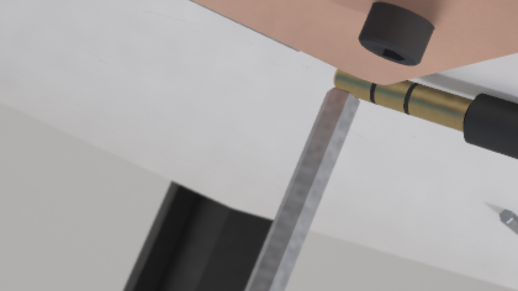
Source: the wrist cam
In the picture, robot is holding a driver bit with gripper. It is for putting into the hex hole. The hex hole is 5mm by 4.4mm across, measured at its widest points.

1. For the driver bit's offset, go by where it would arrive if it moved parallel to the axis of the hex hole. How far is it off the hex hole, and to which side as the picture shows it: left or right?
3.0 mm to the left
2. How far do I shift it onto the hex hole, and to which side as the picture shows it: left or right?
3.0 mm to the right
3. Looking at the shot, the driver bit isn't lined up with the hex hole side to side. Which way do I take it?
Right
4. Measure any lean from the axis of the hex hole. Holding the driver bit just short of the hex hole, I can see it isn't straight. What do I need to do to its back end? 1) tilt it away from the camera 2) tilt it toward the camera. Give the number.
1
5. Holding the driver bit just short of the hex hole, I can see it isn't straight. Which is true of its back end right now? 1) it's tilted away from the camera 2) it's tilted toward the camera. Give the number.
2
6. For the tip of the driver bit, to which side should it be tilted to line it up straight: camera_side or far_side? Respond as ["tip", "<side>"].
["tip", "camera_side"]
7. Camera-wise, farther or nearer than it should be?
Nearer
